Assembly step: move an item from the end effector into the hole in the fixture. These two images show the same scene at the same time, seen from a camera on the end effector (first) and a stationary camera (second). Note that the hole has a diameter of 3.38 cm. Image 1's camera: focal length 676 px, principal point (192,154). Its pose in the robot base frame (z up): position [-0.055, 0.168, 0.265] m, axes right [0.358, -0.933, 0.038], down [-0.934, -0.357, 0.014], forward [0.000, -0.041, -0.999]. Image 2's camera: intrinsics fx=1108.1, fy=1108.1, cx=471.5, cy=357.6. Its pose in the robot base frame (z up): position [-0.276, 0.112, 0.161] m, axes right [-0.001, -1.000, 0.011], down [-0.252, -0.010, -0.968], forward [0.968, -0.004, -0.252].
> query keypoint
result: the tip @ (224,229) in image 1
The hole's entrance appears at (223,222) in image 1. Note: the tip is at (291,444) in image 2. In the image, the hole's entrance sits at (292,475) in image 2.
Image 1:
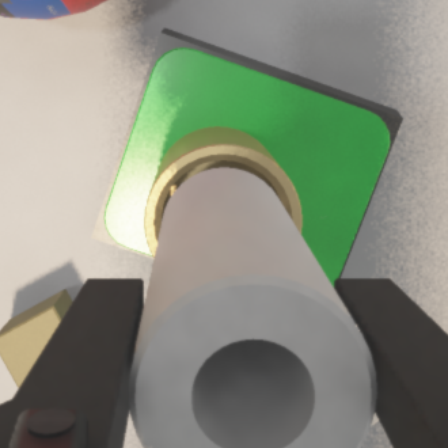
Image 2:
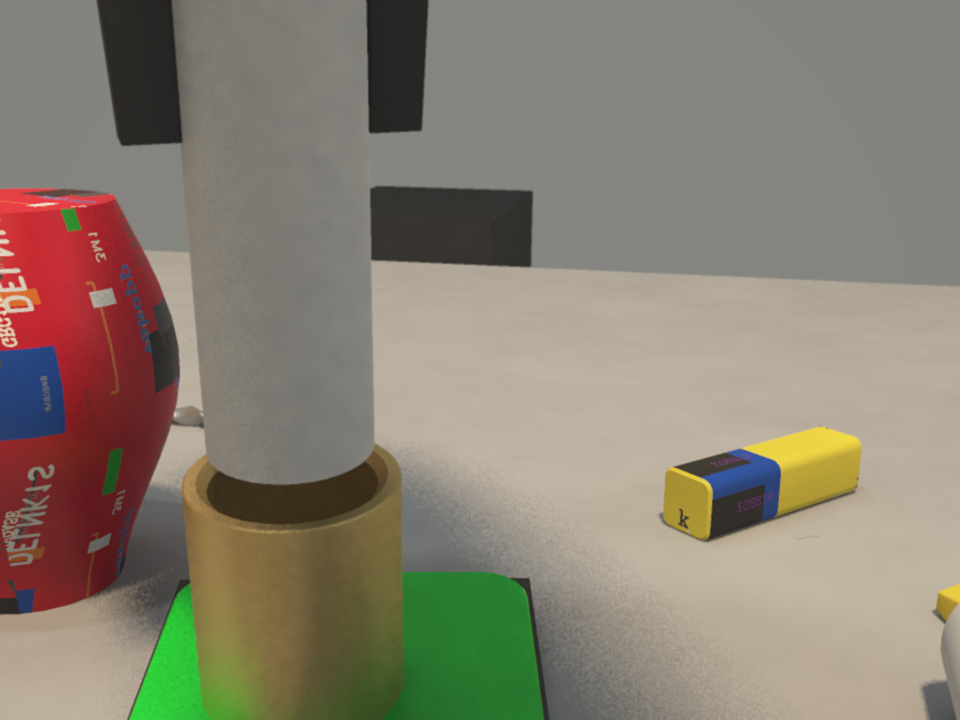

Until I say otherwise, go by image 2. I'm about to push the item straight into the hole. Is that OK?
Yes. It's lined up and straight, so guide it straight in.
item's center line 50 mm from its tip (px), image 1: (235,294)
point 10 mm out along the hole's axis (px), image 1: (224,232)
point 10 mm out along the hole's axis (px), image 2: (290,430)
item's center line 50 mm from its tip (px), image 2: (278,194)
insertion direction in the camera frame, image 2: [-0.01, 0.93, 0.38]
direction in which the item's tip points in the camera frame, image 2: [-0.02, 0.93, 0.37]
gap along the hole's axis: 6.9 mm
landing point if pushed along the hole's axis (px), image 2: (292,475)
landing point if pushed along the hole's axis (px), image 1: (223,223)
